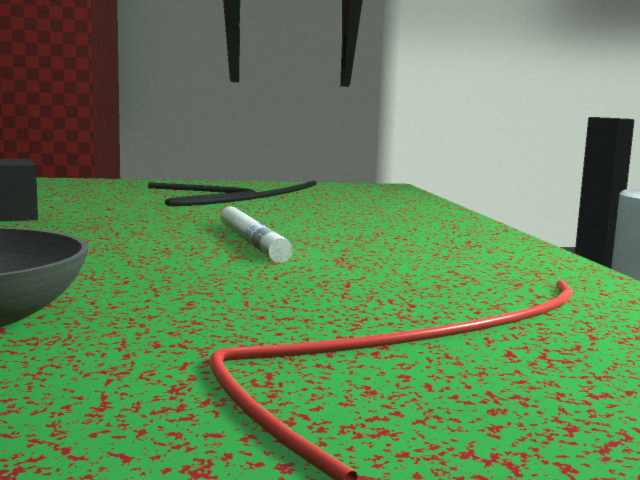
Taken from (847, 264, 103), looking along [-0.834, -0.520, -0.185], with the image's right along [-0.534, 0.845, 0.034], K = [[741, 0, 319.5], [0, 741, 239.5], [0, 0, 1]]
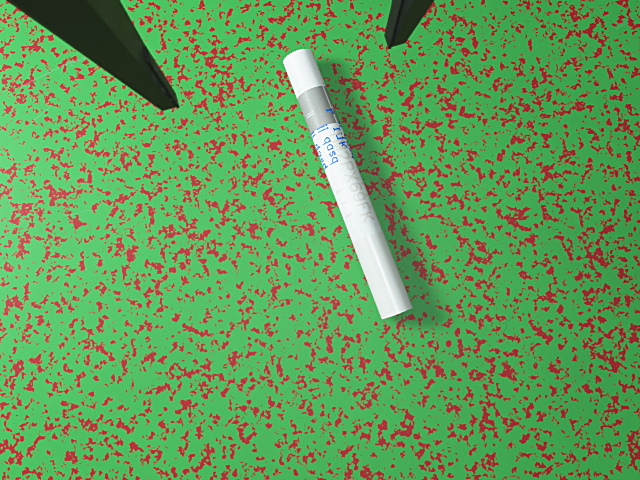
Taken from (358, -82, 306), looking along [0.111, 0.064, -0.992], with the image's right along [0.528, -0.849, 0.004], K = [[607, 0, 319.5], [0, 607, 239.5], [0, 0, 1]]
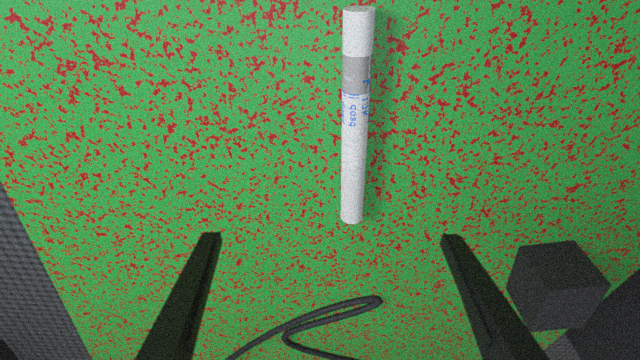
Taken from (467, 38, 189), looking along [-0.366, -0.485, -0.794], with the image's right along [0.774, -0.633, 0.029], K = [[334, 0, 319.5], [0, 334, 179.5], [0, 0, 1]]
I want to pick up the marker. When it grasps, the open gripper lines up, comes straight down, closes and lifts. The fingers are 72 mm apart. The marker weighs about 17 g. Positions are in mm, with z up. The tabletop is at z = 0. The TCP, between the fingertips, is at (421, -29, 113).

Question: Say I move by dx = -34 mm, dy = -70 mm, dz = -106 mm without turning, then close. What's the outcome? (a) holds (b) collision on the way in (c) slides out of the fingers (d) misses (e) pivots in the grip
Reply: a

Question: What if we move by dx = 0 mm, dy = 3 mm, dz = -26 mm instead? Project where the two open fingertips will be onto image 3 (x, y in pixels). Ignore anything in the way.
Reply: (230, 181) and (416, 184)

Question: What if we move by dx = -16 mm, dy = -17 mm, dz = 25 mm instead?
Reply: (213, 350) and (445, 348)
